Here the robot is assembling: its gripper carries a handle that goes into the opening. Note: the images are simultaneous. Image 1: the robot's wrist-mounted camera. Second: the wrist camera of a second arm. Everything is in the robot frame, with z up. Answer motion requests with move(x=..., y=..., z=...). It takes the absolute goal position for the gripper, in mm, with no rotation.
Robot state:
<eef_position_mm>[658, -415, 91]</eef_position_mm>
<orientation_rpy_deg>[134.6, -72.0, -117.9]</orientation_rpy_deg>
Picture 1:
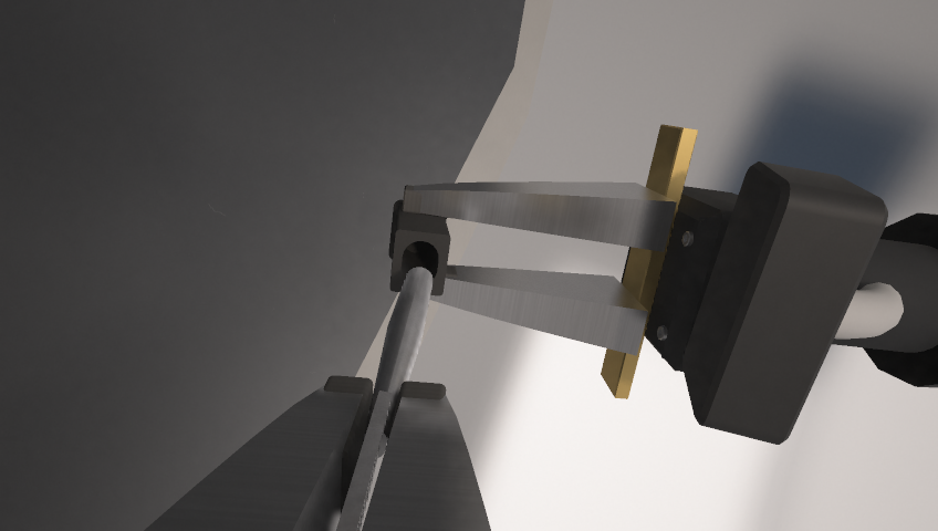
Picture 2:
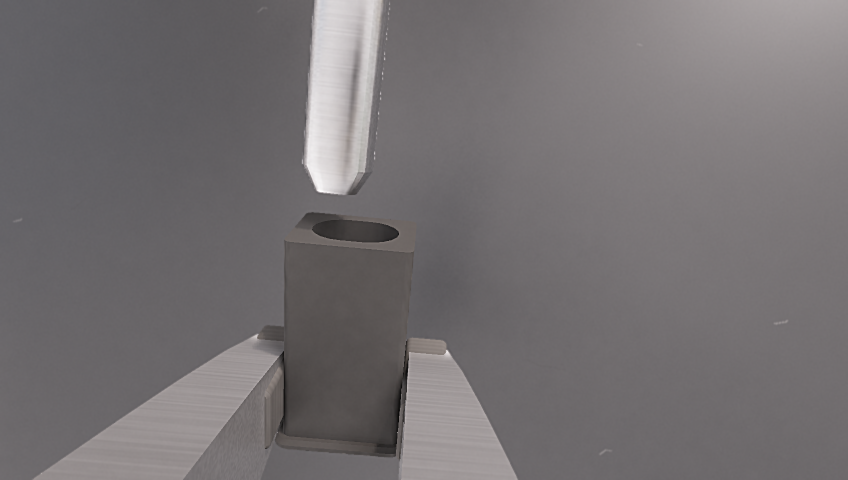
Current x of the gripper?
658 mm
